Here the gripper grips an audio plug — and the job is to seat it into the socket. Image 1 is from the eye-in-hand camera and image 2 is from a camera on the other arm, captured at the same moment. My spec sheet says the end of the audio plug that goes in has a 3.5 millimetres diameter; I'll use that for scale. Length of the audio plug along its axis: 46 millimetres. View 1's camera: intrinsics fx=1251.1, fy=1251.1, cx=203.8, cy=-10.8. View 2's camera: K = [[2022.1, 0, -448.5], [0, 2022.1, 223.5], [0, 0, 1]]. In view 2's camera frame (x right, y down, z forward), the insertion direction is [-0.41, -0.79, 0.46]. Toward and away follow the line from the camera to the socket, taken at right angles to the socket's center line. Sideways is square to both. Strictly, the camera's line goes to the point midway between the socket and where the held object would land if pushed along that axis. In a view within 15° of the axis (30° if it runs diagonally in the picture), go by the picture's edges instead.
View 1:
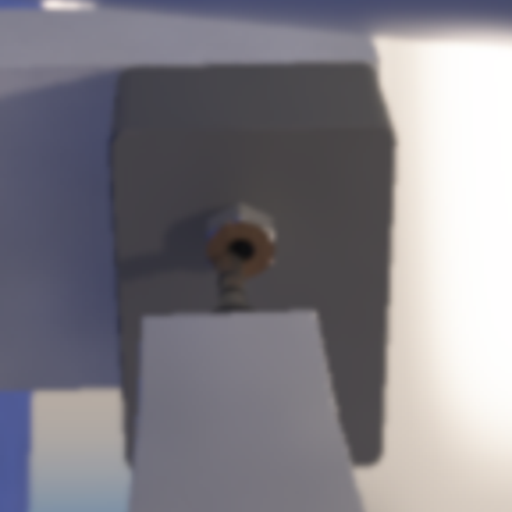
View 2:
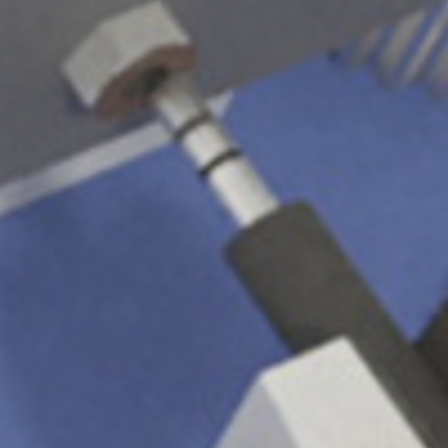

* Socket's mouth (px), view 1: (240, 250)
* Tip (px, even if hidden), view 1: (230, 263)
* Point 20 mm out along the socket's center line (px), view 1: (247, 346)
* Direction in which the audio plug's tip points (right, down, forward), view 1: [-0.01, -0.36, 0.93]
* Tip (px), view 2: (163, 84)
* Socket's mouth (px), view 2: (144, 81)
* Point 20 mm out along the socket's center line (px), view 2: (295, 294)
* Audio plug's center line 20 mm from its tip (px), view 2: (312, 296)
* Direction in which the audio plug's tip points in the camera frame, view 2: [-0.40, -0.79, 0.46]
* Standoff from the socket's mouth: 0.2 mm
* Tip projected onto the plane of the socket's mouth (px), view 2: (162, 82)
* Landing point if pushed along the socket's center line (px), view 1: (230, 262)

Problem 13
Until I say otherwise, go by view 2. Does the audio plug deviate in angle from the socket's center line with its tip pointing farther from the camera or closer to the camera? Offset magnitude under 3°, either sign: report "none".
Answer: none

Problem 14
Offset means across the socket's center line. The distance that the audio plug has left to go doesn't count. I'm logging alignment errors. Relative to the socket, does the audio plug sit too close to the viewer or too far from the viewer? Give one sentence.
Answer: It sits too far from the viewer.

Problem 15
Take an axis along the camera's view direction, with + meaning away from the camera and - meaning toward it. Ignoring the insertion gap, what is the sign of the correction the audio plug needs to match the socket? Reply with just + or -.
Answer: -

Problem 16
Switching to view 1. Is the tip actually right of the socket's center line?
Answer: No
